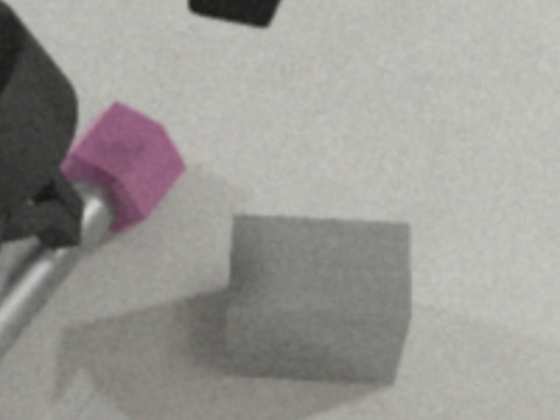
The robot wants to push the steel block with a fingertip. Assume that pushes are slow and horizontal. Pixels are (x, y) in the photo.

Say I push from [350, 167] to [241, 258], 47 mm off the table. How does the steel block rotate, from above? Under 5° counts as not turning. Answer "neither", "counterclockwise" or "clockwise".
counterclockwise
